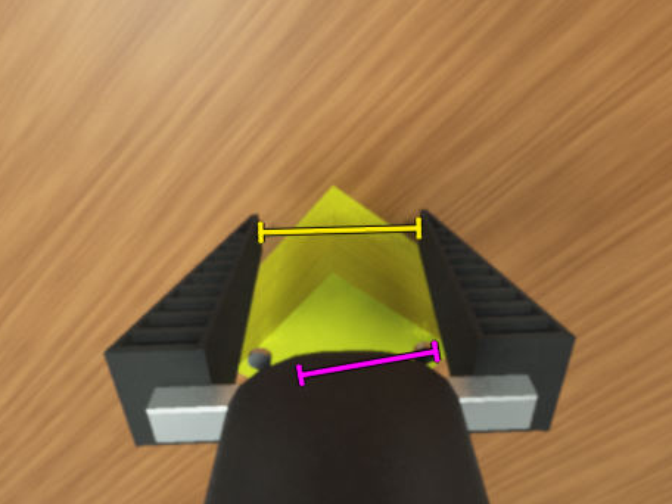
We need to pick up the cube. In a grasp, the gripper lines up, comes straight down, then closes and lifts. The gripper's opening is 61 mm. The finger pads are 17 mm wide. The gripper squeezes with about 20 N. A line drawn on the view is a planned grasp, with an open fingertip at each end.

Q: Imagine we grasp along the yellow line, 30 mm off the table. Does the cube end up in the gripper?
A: No.
